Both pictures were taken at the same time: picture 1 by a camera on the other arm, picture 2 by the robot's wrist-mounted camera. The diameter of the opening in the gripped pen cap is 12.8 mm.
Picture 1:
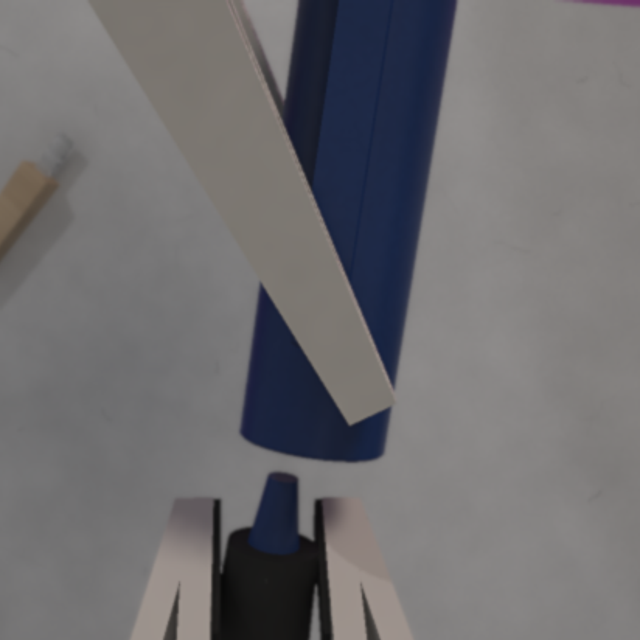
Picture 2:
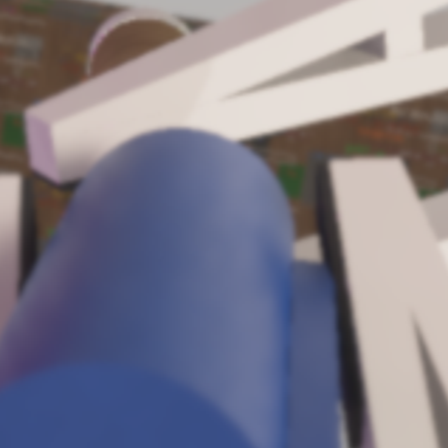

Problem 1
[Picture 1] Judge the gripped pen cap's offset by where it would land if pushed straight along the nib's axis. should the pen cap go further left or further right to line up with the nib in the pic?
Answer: further left

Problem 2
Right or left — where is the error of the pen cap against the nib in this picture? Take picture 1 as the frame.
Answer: Right

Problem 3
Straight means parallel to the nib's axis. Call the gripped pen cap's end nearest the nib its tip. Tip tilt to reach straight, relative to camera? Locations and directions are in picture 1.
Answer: 5° away from the camera.

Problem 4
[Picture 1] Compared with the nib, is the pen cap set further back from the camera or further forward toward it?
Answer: Further forward
